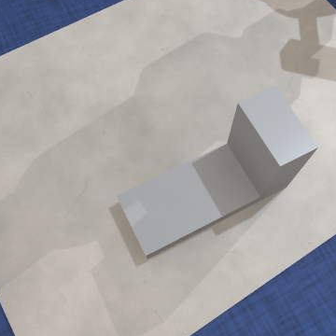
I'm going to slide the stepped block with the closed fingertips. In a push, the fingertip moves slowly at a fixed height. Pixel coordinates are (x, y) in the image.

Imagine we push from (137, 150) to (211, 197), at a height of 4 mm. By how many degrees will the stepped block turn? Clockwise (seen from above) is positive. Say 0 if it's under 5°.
-41

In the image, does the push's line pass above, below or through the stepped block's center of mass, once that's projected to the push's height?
Below it

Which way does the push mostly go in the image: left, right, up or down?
right
